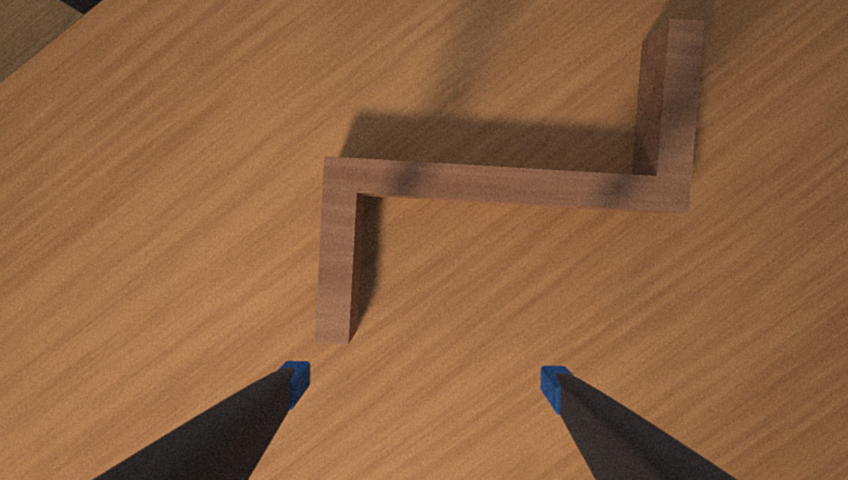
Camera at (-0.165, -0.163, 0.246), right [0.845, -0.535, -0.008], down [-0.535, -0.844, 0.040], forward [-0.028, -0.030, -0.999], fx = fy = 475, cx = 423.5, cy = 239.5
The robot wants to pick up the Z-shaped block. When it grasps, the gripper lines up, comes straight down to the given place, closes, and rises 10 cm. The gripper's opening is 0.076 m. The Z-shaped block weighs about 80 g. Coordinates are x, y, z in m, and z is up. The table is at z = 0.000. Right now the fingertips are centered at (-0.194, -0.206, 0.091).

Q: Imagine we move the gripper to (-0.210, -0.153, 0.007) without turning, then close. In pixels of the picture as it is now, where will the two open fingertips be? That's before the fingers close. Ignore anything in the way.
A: (267, 250) and (418, 253)

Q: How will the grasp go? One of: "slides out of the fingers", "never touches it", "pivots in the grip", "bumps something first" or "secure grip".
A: secure grip
